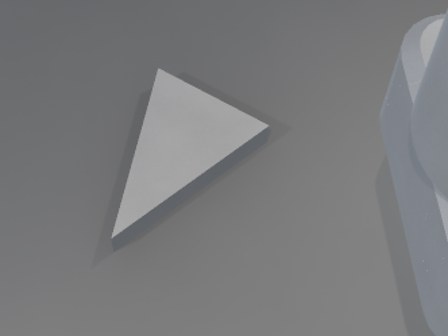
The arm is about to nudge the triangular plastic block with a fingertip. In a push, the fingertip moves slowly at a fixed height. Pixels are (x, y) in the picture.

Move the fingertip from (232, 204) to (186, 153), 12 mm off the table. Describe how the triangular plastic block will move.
It slides along with almost no turn.
